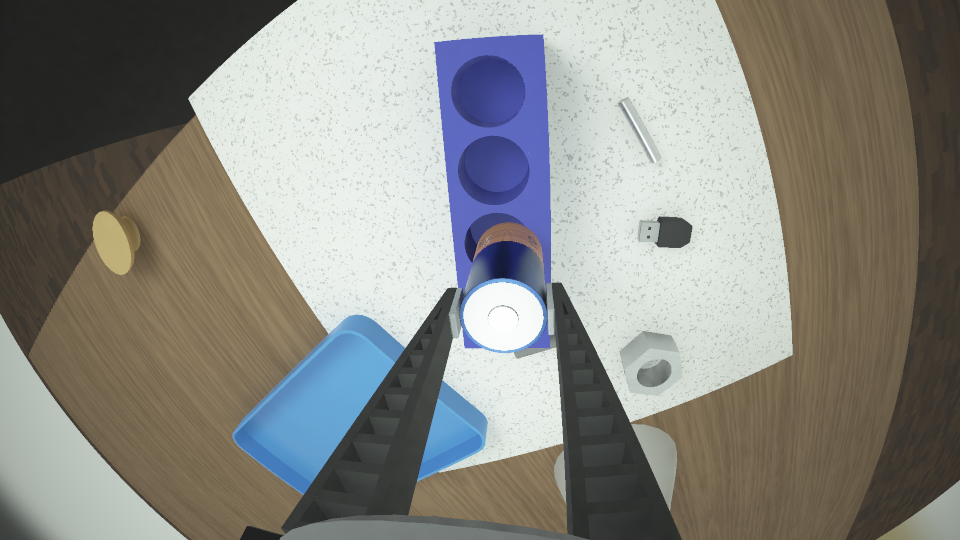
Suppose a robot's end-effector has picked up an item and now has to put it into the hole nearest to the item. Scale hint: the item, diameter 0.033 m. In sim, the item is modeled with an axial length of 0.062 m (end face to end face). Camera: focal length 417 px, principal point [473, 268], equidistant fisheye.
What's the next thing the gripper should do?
Move the item 6.1 mm left and 3.7 mm to the near side. Then guide it straight in.
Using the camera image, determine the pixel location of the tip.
[509, 253]
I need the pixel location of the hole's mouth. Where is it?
[498, 244]
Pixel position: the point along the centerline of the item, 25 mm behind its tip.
[507, 275]
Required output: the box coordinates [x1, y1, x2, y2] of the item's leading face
[476, 222, 541, 282]
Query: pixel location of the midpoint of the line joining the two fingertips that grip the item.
[504, 296]
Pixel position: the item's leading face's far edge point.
[505, 282]
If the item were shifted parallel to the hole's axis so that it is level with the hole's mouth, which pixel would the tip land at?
[509, 253]
